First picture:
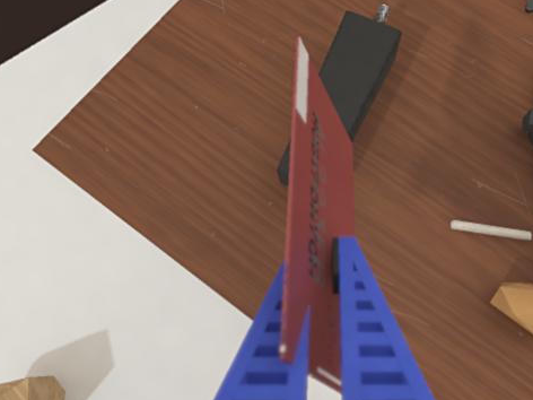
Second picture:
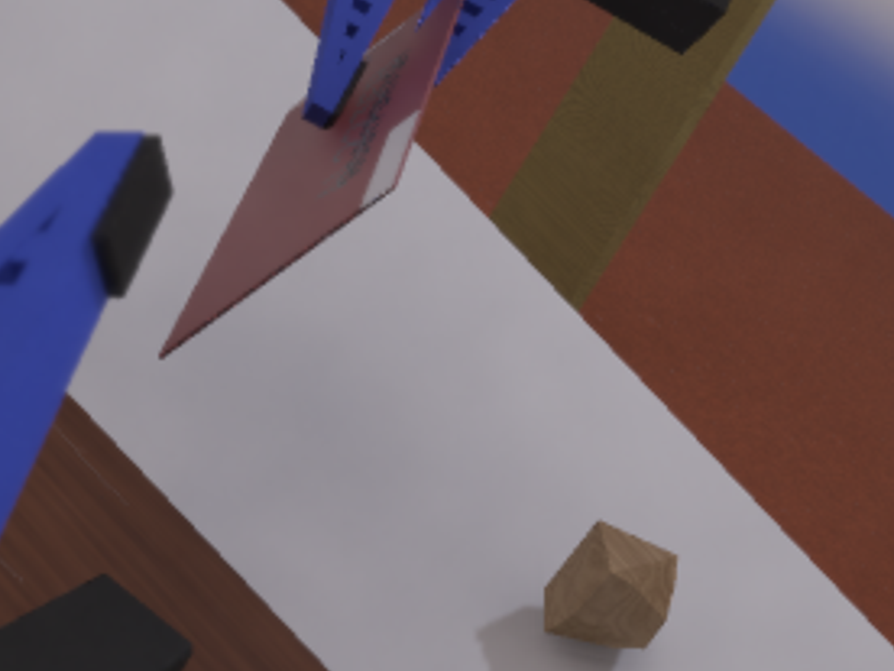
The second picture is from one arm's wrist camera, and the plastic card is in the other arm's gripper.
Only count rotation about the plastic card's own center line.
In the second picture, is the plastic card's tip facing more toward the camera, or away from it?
toward

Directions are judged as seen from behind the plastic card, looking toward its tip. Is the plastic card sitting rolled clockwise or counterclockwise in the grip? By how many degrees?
18° counterclockwise

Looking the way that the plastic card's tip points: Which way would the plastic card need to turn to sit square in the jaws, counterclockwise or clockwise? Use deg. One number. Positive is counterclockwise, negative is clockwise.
-18
